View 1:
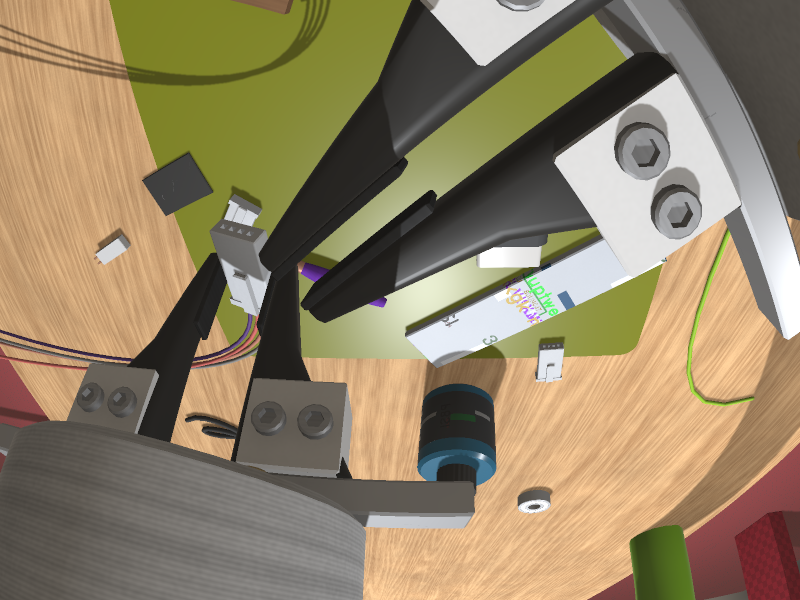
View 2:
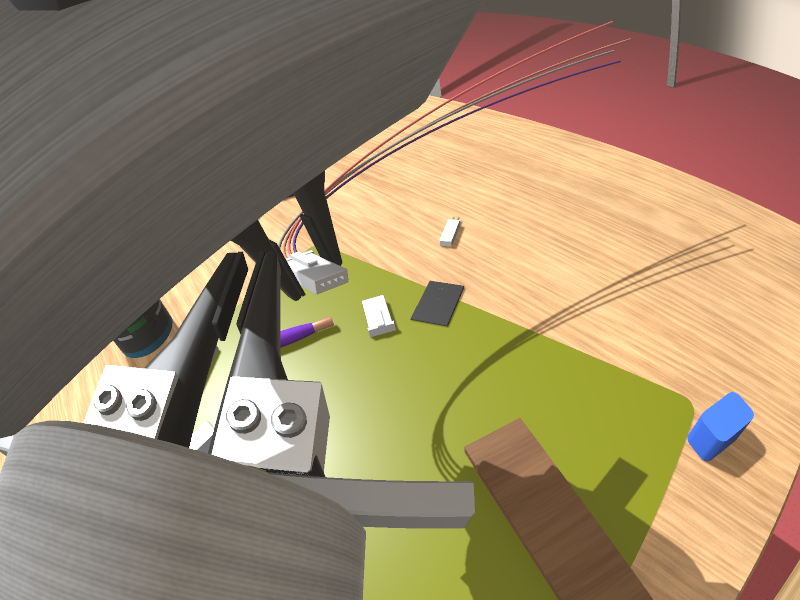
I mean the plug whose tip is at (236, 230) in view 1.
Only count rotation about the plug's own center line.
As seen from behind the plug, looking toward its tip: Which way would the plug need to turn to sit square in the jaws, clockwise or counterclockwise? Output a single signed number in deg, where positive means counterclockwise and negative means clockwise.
-19.7

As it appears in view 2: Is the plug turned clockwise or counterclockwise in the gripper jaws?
clockwise

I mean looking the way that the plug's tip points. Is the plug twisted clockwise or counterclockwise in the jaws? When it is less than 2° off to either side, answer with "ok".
counterclockwise
